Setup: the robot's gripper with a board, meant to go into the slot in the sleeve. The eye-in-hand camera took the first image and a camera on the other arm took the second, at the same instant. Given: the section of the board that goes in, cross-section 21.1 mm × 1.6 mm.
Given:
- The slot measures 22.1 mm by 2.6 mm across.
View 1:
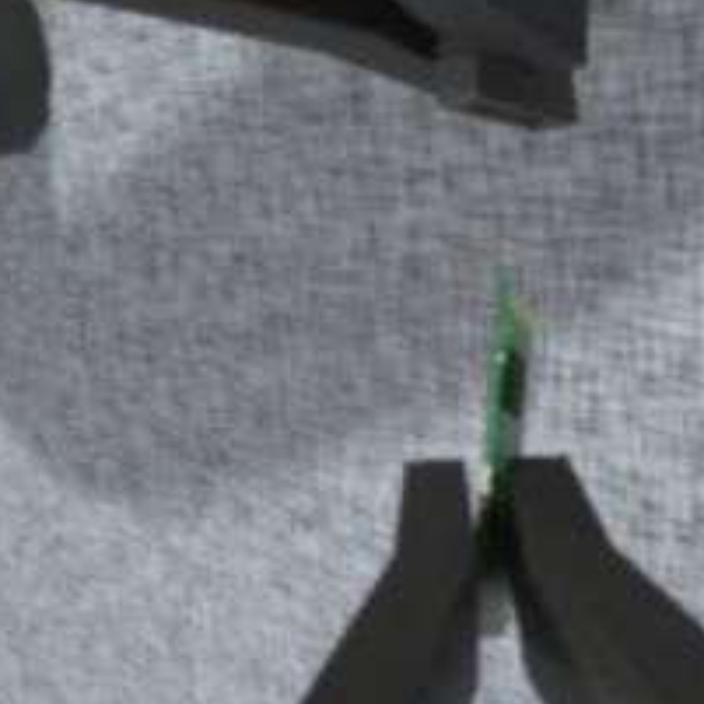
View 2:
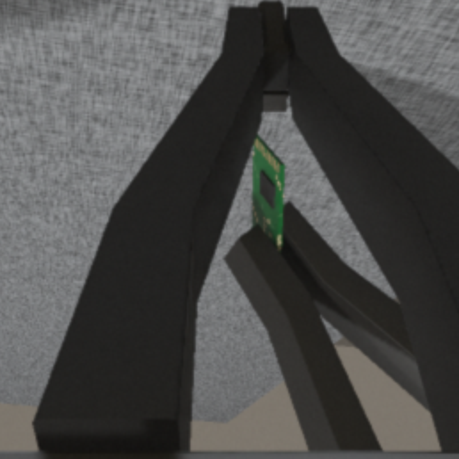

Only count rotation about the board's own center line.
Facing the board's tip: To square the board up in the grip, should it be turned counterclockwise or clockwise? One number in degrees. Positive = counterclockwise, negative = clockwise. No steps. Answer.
16.7
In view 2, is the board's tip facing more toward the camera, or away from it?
toward
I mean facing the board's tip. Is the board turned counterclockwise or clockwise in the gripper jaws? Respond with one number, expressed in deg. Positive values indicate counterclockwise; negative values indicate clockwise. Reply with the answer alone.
-16.7
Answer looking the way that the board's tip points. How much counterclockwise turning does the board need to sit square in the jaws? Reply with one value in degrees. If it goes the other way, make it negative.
-16.7
